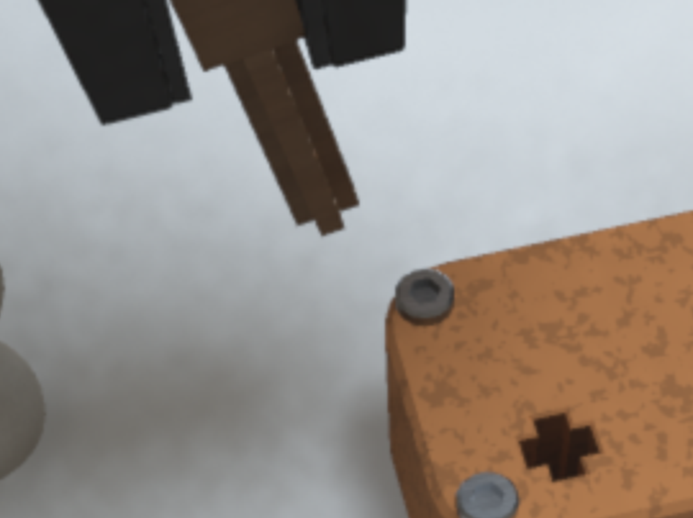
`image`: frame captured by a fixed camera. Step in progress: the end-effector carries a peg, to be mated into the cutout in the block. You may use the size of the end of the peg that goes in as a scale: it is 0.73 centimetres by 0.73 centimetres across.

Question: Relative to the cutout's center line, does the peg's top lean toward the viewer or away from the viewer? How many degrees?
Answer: Toward, 7°
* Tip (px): (325,205)

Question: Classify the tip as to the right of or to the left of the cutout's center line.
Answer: Left

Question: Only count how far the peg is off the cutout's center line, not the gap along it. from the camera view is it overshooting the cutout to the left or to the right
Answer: to the left
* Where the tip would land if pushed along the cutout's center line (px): (331,275)

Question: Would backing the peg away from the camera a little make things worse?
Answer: Yes

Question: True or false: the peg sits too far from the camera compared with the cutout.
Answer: True

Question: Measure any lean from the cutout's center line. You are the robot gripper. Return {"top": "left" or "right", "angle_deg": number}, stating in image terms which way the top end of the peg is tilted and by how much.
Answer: {"top": "left", "angle_deg": 10}

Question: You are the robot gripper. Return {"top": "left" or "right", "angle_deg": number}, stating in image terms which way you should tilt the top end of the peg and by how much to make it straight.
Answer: {"top": "right", "angle_deg": 10}
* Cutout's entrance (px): (559,445)
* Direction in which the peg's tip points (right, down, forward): [0.19, 0.33, 0.93]

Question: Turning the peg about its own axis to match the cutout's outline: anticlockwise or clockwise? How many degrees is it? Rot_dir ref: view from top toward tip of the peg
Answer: 0°

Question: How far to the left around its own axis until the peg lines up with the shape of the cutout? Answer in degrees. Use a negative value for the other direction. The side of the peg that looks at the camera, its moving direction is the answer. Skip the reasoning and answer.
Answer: 0
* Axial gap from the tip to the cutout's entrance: 12.9 mm
